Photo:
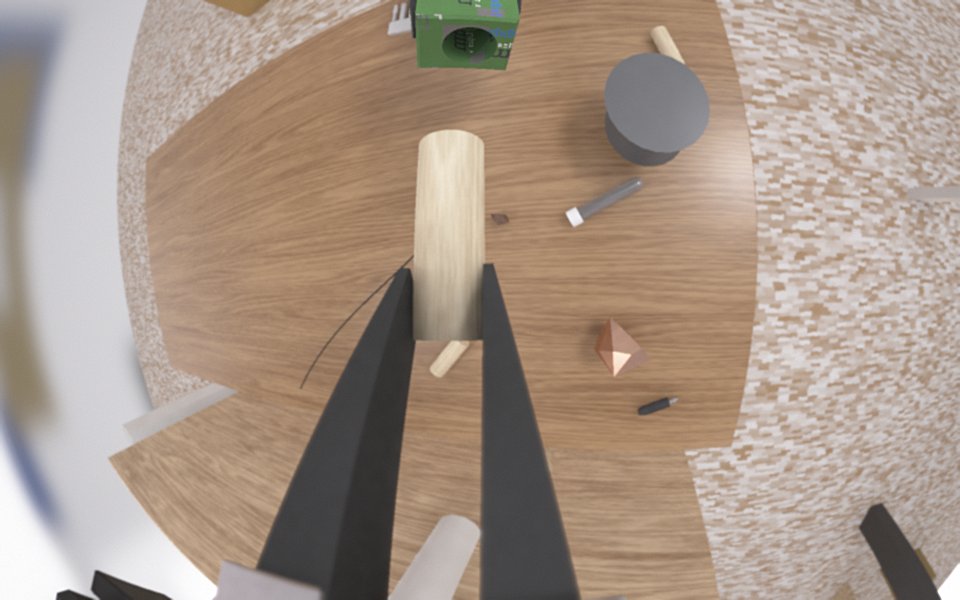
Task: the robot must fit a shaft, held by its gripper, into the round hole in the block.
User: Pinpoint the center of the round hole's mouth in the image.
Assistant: (469, 46)
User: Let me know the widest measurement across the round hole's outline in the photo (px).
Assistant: 55 px
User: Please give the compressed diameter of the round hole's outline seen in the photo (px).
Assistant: 37 px
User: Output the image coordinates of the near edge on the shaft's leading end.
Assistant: (450, 129)
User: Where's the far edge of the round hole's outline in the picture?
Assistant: (469, 63)
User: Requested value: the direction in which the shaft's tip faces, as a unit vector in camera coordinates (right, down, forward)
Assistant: [0.00, -1.00, 0.08]
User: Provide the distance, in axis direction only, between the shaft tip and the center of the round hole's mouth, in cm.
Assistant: 4.64 cm
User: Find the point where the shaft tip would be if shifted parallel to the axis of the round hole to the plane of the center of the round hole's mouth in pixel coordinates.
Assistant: (452, 43)
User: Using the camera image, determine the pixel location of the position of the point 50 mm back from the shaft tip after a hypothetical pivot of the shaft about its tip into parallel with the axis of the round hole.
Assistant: (453, 313)
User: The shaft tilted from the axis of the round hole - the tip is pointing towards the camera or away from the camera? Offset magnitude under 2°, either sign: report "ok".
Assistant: ok
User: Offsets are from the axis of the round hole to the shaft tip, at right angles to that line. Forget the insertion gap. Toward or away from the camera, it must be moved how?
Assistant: Away from the camera
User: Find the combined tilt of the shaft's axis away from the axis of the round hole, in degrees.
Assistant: 2°
